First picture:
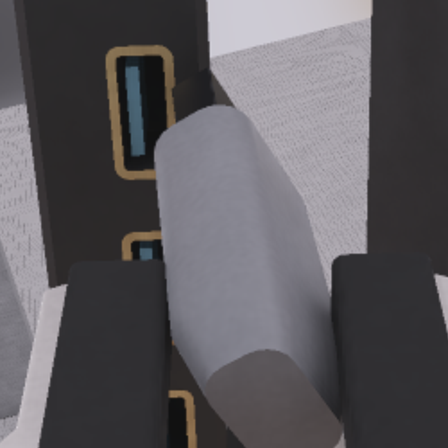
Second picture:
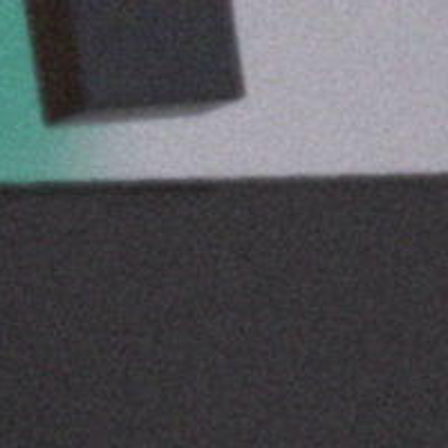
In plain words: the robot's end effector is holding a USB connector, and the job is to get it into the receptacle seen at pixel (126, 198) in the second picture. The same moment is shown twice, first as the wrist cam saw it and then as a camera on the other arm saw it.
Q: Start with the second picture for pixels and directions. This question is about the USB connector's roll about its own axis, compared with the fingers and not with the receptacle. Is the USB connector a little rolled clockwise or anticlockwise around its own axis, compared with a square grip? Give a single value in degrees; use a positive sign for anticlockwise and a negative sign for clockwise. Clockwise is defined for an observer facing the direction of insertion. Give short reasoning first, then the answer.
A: Across its leading end, its midline runs from (63, 120) to (224, 107)
Square in the fingers, that would run from (45, 131) to (247, 96)
So it's rolled about 29° anticlockwise
=> 29
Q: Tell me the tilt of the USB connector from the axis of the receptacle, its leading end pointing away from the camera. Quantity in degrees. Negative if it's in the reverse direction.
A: 5
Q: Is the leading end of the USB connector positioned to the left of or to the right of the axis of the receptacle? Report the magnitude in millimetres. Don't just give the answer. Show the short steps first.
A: Leading end at (146, 113), receptacle at (126, 198)
Gap along the axis ≈ 3.3 mm
Pushed straight in, it lands at (147, 171)
Its miss has a component of 21.7 px to the right
Scale that way ≈ 16.63 px/mm
Offset = 21.7 / 16.63 = 1.3 mm
=> 1.3 mm right
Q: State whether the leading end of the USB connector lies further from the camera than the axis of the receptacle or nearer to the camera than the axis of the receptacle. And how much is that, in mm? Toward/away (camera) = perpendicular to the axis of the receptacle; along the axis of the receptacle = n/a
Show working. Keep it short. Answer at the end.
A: The second picture: leading end at (146, 113), receptacle at (126, 198)
The first picture: leading end at (220, 122), receptacle at (143, 114)
Let g be the gap along the axis, d the offset away from the second picture's camera, and s the offset to the right in the second picture
s ≈ 1.3 mm
In the second picture it looks 4.7 mm out along the axis: 0.98 g - 0.19 d = 4.7
In the first picture it looks 7.8 mm across the axis (right is positive): -1.0 d - 0.01 s = 7.8
Solving: g = 3.3 mm, d = -7.8 mm
=> 7.8 mm nearer
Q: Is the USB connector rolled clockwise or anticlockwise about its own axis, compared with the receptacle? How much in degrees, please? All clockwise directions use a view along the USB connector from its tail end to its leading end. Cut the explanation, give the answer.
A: 29° anticlockwise
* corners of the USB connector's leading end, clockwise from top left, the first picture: (170, 87), (208, 65), (267, 154), (230, 175)
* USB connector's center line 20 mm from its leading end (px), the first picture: (240, 228)
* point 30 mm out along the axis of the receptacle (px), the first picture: (130, 234)
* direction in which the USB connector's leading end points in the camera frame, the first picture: [-0.13, -0.62, 0.78]
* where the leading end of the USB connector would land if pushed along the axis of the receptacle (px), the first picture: (219, 111)
